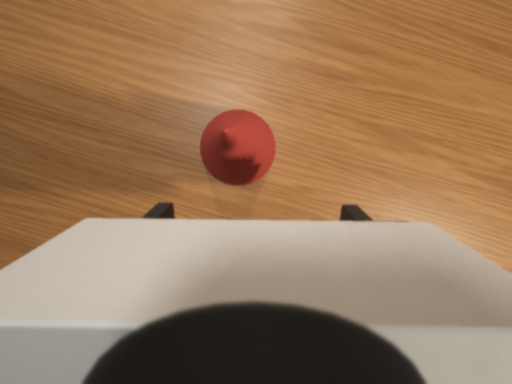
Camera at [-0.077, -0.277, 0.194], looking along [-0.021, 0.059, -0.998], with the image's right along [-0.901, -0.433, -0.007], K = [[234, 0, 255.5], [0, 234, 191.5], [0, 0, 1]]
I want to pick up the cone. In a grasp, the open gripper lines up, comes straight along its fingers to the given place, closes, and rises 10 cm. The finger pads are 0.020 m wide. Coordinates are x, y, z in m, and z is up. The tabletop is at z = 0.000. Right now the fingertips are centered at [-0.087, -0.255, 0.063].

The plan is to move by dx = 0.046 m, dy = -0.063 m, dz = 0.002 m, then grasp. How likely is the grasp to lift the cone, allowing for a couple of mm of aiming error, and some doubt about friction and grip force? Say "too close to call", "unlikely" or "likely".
unlikely

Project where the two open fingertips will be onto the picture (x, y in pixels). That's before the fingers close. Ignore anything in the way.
[143, 76] and [316, 77]
